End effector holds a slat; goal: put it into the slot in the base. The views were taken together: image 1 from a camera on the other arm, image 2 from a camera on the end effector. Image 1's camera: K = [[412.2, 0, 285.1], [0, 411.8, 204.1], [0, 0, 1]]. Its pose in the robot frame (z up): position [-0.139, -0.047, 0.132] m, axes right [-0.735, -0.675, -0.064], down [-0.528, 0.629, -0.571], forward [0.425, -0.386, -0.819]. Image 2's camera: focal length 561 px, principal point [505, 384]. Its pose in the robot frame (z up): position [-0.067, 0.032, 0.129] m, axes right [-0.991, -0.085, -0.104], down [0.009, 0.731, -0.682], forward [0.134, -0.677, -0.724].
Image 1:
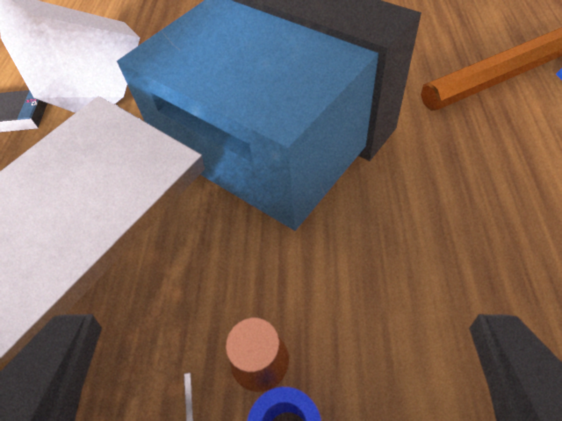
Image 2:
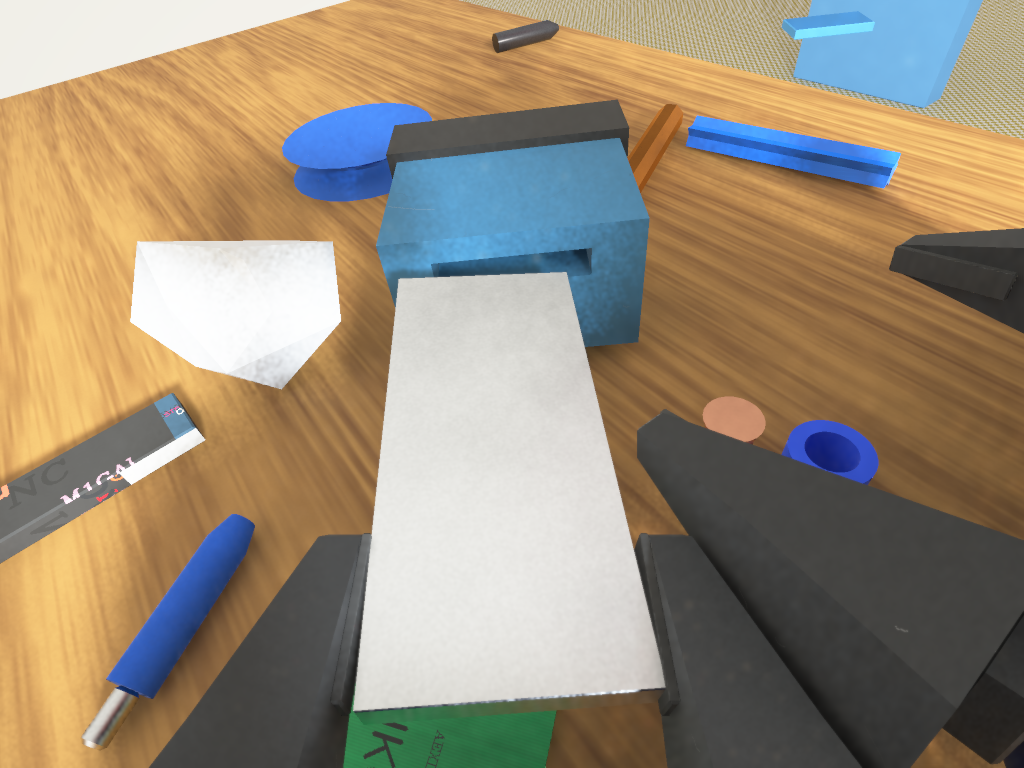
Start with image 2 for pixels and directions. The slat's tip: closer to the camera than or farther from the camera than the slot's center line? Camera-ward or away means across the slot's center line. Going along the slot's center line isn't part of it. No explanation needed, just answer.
Closer
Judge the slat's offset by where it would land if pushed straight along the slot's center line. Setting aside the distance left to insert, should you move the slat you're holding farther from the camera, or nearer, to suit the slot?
Farther
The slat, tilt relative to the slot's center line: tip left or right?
Left
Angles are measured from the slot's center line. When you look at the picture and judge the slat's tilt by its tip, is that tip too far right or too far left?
The tip is too far left.
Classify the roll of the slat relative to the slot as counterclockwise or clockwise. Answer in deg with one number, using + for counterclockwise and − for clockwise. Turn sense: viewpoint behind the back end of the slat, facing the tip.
-6
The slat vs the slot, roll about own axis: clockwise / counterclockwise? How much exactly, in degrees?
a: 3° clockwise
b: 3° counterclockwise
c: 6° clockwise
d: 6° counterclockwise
c
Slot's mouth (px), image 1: [199, 126]
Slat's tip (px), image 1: [150, 131]
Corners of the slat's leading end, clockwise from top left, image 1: [98, 95], [201, 154], [205, 168], [106, 110]
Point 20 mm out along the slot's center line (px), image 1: [154, 166]
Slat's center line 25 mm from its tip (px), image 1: [88, 186]
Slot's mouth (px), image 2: [512, 269]
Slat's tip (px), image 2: [483, 286]
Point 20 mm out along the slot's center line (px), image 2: [514, 316]
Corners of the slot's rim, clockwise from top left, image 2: [430, 263], [591, 247], [591, 274], [436, 289]
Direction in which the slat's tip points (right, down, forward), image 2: [-0.07, -0.72, 0.69]
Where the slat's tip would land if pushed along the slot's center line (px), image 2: [483, 257]
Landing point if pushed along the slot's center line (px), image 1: [180, 107]
